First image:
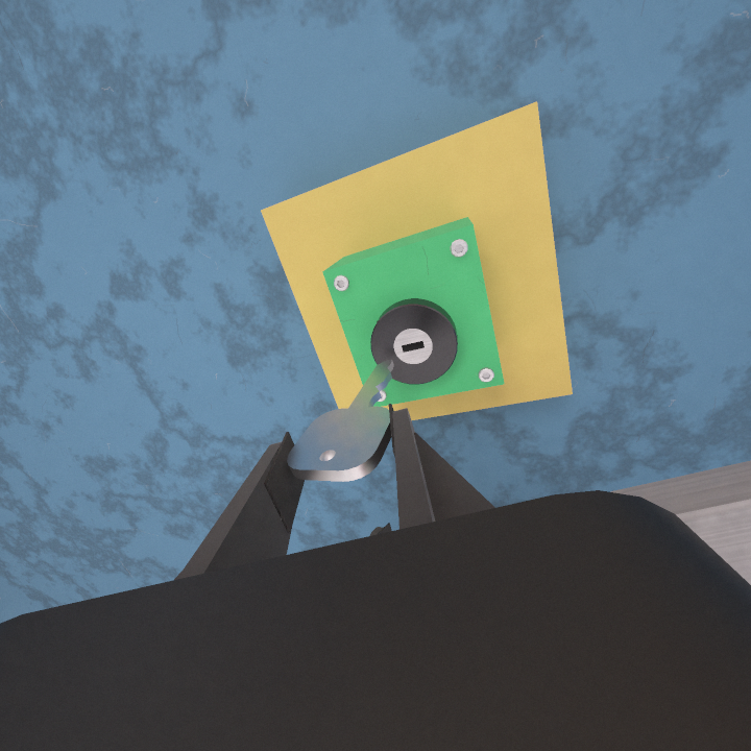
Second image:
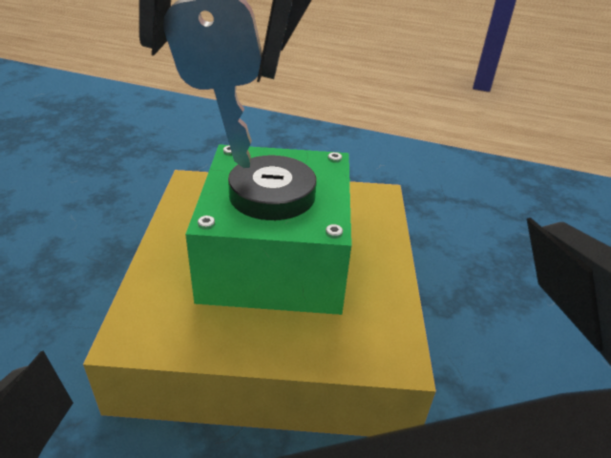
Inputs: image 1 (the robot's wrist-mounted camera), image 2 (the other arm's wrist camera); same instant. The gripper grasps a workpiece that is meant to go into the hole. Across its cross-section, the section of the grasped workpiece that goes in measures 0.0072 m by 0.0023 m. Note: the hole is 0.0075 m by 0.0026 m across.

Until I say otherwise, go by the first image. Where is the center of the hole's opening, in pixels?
(412, 346)

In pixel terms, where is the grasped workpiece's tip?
(390, 362)

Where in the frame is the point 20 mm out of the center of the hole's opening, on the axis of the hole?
(407, 372)

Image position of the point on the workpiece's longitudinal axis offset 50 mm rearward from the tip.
(326, 465)

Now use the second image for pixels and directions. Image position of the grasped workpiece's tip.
(247, 165)

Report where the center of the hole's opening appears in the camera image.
(272, 177)

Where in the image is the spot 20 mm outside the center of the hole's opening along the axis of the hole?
(273, 122)

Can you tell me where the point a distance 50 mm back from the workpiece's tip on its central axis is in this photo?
(205, 9)

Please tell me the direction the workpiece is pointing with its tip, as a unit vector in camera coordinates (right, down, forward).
[0.16, 0.75, 0.64]

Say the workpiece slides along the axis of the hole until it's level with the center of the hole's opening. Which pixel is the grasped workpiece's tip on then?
(247, 178)

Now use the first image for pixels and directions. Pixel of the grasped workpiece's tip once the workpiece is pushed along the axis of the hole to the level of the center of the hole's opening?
(391, 356)

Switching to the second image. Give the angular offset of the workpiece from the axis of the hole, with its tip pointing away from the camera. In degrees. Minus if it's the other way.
1

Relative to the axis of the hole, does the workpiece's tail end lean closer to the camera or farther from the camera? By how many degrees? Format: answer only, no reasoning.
Closer, 1°

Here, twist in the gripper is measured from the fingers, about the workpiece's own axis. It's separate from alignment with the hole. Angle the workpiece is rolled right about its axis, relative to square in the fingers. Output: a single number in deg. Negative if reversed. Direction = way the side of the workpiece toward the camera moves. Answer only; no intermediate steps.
1

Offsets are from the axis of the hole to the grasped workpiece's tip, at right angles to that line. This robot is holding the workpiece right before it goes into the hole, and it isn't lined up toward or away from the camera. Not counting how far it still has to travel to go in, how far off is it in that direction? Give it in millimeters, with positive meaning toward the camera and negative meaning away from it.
+1 mm

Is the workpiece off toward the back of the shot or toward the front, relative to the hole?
Toward the front

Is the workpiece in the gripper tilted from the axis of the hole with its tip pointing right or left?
Right

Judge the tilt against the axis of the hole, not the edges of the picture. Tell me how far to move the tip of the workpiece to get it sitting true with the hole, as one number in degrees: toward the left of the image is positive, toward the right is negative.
12°

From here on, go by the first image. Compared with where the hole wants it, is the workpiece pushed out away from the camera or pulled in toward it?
Pushed out

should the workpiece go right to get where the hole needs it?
yes
